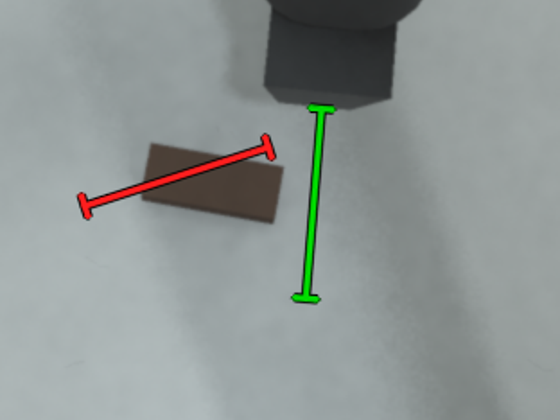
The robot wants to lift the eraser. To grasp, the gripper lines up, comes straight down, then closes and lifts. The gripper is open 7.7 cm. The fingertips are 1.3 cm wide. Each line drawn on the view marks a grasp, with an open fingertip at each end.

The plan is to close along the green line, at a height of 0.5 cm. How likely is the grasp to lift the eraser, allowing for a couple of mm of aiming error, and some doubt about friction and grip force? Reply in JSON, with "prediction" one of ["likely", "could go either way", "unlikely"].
{"prediction": "unlikely"}
